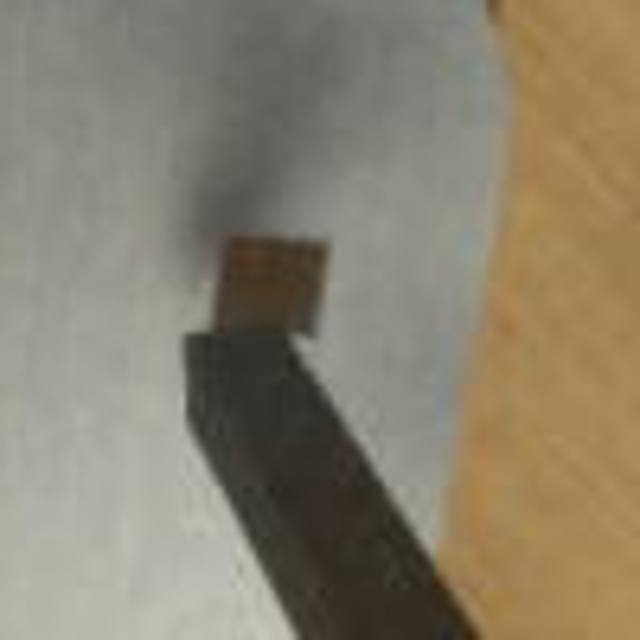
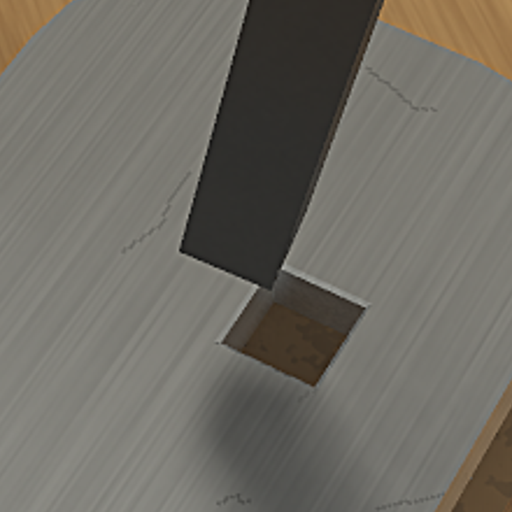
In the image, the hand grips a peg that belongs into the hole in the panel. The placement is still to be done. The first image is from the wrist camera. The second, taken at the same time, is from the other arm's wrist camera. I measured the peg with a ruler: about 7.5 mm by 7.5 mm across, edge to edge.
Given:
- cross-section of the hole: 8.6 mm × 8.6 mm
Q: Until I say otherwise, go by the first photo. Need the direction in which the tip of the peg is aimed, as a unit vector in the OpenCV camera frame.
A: [-0.39, -0.33, 0.86]
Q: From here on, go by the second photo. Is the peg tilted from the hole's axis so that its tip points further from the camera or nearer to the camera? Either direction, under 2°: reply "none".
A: further
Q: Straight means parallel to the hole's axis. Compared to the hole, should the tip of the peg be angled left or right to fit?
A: Right.
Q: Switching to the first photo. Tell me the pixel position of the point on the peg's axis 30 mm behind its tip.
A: [341, 561]
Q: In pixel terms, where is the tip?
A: [232, 370]
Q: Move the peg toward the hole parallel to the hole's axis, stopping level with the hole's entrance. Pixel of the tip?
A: [227, 305]
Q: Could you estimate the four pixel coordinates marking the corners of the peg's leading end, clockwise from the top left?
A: [183, 332], [279, 319], [280, 407], [185, 421]
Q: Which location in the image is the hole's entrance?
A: [270, 287]
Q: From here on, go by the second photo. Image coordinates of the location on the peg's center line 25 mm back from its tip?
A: [302, 49]
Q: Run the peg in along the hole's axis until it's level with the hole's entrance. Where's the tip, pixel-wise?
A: [246, 323]
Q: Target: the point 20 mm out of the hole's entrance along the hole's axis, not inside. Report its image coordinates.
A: [292, 174]
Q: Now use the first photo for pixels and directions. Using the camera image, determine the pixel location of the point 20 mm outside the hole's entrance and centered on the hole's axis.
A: [283, 390]
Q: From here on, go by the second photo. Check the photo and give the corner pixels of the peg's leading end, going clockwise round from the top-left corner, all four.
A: [215, 174], [306, 212], [271, 291], [178, 251]
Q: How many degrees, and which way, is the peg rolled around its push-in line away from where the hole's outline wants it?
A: 9° counterclockwise.
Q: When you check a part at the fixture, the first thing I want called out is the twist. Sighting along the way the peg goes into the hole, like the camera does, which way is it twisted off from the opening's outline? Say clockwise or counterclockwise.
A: counterclockwise
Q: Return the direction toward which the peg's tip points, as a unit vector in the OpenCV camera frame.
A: [-0.20, 0.49, 0.85]
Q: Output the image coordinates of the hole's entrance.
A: [293, 322]
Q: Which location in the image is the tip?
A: [243, 232]
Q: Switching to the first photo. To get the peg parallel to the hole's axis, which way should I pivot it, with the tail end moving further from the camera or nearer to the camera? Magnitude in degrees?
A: nearer, 2°
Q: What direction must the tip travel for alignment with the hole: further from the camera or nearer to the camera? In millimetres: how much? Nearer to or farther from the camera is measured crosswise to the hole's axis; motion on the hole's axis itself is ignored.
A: nearer, 1.1 mm
